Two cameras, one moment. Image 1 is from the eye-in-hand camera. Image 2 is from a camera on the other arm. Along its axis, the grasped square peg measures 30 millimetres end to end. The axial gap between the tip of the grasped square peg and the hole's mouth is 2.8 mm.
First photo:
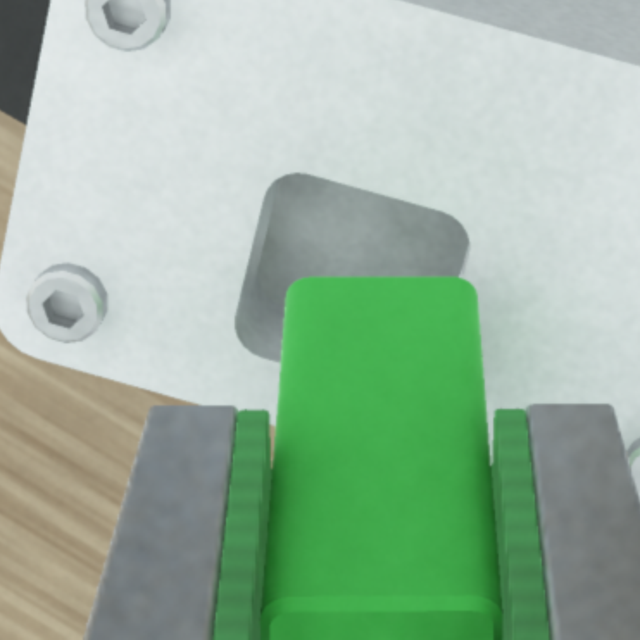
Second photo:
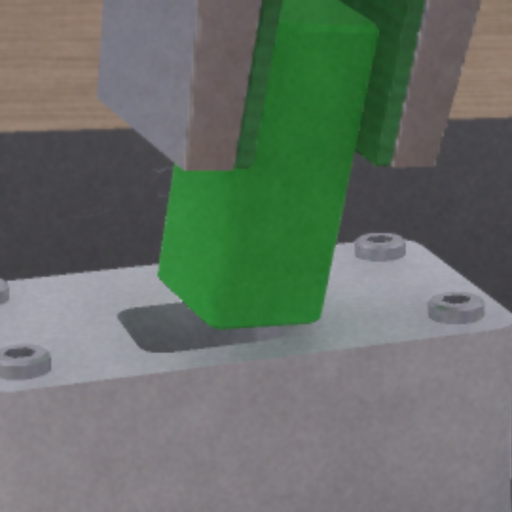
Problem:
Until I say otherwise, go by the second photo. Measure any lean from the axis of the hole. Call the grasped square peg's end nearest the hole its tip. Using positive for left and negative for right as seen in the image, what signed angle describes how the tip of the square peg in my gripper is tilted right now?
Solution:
12°
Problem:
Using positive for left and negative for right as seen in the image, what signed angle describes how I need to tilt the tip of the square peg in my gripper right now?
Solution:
-12°
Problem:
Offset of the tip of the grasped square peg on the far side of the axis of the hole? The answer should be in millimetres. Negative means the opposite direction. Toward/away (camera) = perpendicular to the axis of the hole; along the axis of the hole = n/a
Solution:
-1.7
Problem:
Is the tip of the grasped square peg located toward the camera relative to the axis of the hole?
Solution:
yes
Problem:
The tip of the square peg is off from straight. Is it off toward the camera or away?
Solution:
away
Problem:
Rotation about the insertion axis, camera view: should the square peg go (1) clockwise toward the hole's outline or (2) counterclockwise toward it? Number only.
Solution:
1
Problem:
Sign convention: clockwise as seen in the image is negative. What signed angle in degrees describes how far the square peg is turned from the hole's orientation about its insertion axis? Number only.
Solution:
13
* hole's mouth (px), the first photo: [350, 286]
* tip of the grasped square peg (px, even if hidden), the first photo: [381, 349]
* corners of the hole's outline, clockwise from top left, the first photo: [271, 163], [478, 221], [426, 404], [227, 348]
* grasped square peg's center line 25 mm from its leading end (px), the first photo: [381, 622]
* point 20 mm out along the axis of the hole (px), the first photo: [300, 431]
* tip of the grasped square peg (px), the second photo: [238, 300]
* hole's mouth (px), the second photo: [200, 323]
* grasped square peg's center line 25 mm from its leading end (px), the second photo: [281, 55]
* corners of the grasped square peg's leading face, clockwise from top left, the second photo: [157, 278], [261, 273], [319, 323], [213, 330]
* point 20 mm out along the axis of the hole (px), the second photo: [190, 125]
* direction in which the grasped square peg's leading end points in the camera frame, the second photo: [-0.19, 0.85, 0.50]
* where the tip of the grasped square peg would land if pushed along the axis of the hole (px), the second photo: [239, 327]
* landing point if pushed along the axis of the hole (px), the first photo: [387, 330]
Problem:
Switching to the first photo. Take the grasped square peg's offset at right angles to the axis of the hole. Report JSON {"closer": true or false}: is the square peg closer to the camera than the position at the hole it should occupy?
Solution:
{"closer": false}
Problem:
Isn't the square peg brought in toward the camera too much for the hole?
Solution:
No
